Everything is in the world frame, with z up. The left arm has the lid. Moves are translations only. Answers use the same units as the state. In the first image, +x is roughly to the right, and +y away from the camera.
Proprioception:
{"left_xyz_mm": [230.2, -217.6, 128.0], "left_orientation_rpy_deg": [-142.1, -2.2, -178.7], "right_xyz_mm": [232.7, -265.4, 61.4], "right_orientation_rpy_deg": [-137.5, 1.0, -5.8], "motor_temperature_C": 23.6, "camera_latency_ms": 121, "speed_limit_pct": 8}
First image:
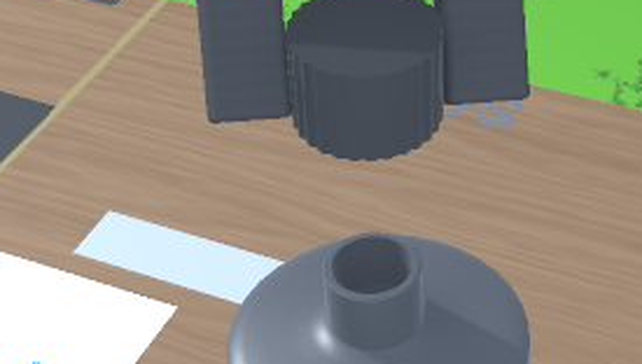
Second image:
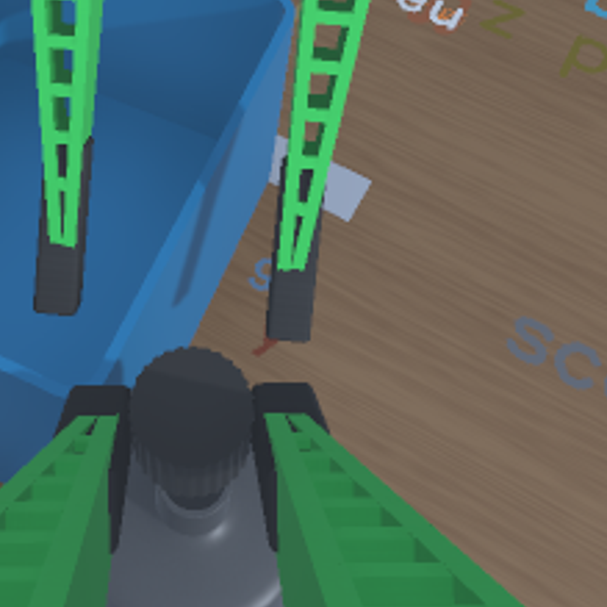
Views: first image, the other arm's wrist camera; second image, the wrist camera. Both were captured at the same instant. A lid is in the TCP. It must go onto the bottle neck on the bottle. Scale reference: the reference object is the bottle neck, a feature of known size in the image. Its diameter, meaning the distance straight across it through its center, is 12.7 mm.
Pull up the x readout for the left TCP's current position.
230.2
